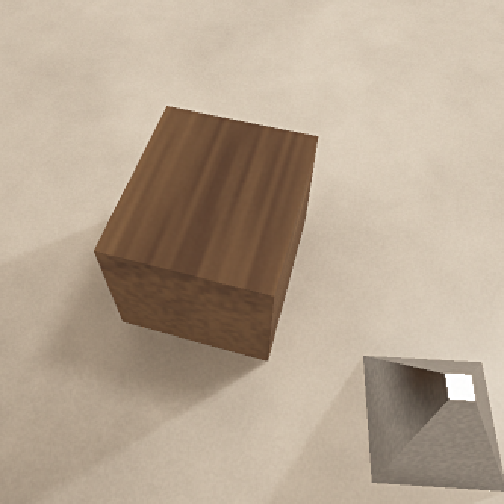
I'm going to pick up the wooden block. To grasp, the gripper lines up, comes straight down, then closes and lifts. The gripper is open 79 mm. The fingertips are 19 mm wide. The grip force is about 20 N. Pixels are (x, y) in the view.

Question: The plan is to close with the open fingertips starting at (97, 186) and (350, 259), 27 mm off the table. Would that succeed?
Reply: Yes
